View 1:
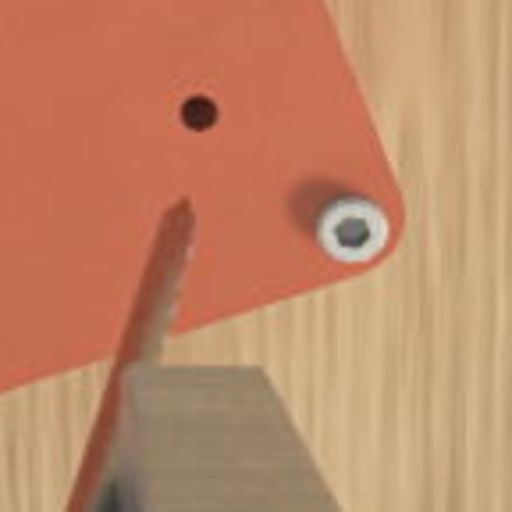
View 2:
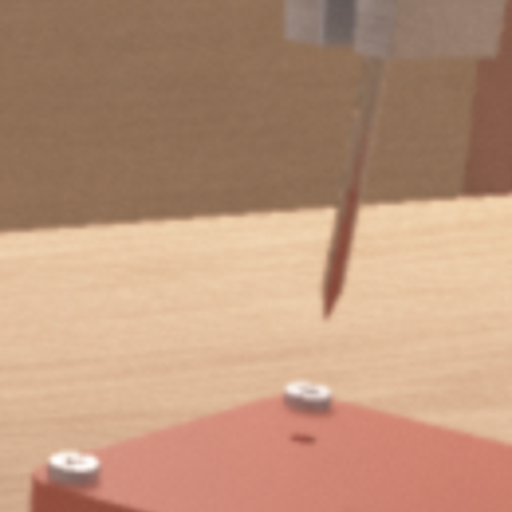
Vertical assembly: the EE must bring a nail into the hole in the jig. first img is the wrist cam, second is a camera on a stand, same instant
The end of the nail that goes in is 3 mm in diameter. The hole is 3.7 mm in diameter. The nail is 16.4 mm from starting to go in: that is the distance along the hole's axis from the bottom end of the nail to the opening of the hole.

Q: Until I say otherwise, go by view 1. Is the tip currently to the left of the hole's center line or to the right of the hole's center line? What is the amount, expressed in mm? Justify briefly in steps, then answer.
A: Tip at (185, 199), hole at (199, 113)
Gap along the axis ≈ 16.4 mm
Pushed straight in, it lands at (177, 113)
Its miss has a component of 21.0 px to the left
Scale that way ≈ 10.73 px/mm
Offset = 21.0 / 10.73 = 2.0 mm
So: left, 2.0 mm

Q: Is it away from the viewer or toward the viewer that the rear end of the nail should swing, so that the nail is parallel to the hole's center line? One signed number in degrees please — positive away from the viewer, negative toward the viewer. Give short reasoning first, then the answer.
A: Tip at (185, 199)
30 mm back along its center line: (121, 415)
If it were straight, that would be at (207, 437)
The difference has a component of 22.7 px toward the viewer
At about 14.34 px/mm, that's 22.7 / 14.34 = 1.6 mm
Its rear end leans asin(1.6 / 30) = 3° that way, so its tip points away from the viewer
So: +3

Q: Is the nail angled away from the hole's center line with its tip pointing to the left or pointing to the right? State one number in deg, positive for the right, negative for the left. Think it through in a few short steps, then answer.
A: Tip at (185, 199)
30 mm back along its center line: (121, 415)
If it were straight, that would be at (207, 437)
The difference has a component of 83.2 px to the left
At about 16.12 px/mm, that's 83.2 / 16.12 = 5.2 mm
Its rear end leans asin(5.2 / 30) = 10° that way, so its tip points to the right
So: +10
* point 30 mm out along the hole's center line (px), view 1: (221, 291)
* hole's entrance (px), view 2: (303, 438)
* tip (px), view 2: (325, 320)
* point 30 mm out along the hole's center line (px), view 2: (328, 213)
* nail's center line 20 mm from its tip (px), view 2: (354, 176)
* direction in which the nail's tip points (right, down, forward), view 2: [-0.13, 0.85, 0.51]
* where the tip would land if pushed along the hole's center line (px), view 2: (312, 443)

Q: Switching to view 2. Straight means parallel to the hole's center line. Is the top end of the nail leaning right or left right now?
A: Right
